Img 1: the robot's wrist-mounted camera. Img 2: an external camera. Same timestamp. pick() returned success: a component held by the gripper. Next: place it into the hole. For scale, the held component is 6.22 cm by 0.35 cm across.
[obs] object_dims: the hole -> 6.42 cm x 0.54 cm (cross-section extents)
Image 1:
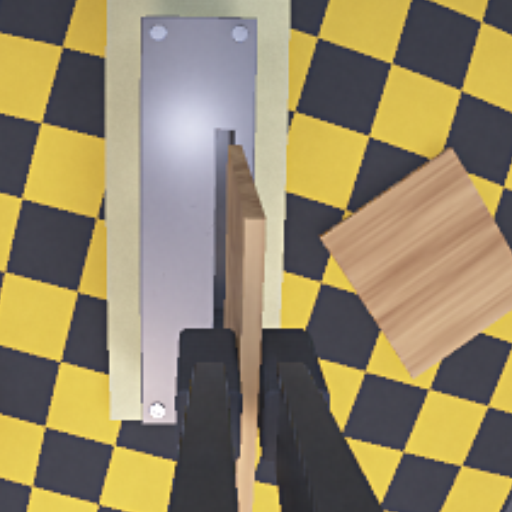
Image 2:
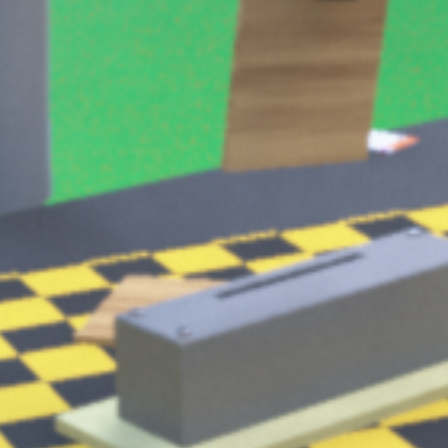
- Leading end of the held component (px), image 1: [232, 261]
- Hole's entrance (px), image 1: [223, 231]
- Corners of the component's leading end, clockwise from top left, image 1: [227, 145], [241, 145], [235, 366], [223, 366]
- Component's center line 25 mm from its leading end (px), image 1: [236, 296]
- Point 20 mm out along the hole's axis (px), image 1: [226, 241]
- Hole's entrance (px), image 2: [290, 274]
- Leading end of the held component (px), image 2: [295, 165]
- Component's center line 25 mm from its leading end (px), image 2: [304, 90]
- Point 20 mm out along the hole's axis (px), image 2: [290, 218]
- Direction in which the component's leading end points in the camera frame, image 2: [-0.05, 0.93, 0.35]
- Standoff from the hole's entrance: 38 mm
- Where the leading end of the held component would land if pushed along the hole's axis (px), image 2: [294, 272]
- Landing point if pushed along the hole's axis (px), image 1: [225, 239]
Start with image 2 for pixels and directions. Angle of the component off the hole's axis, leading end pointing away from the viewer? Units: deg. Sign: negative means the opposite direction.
-5
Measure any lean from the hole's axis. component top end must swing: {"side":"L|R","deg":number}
{"side":"L","deg":7}
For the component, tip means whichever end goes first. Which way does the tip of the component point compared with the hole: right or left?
Left
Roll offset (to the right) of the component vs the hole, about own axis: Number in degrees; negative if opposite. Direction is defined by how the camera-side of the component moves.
1
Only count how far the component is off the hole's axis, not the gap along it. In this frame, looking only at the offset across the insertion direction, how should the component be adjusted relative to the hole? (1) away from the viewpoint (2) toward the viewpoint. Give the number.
2
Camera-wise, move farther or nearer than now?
Nearer
